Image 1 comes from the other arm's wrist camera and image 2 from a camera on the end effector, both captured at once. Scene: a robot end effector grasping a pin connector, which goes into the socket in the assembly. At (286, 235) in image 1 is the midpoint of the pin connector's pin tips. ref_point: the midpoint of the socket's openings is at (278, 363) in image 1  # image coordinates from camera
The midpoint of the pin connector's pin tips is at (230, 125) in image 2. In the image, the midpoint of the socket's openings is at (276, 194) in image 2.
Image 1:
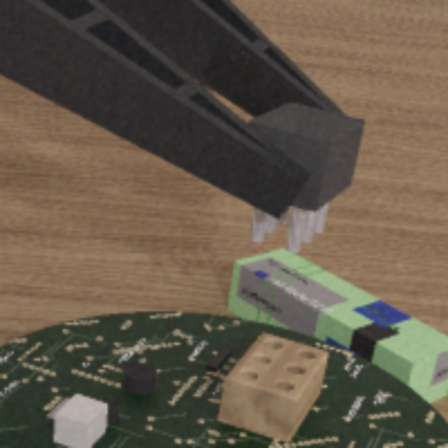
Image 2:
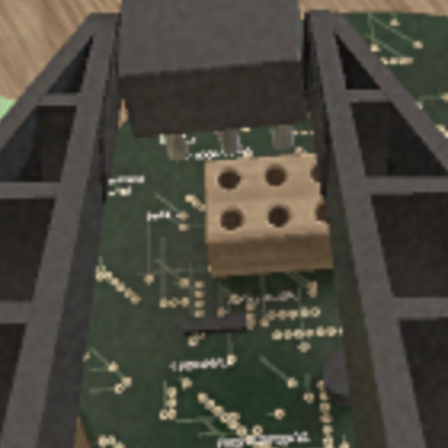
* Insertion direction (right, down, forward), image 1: [-0.12, 0.84, 0.52]
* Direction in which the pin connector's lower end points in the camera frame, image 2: [0.13, 0.70, 0.70]
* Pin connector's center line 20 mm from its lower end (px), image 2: (211, 41)

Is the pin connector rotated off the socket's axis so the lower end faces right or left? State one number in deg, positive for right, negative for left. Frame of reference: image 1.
-1

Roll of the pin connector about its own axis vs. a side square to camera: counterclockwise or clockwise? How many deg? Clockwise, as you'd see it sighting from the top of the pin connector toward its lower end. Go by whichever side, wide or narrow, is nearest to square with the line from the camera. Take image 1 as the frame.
Clockwise, 16 deg
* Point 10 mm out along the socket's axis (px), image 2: (274, 160)

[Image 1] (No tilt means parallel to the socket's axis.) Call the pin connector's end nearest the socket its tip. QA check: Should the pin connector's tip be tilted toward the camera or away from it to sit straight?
The tip should be tilted 4° away from the camera.

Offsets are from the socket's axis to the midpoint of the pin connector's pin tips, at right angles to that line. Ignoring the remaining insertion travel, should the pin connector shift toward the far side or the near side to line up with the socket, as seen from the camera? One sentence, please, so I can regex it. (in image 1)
It should shift toward the near side.

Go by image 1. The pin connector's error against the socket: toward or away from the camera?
Away
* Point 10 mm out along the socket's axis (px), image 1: (286, 323)
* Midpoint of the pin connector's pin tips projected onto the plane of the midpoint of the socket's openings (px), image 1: (267, 345)
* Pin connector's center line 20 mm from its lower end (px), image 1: (305, 142)
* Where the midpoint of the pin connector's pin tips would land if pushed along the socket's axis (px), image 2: (240, 222)
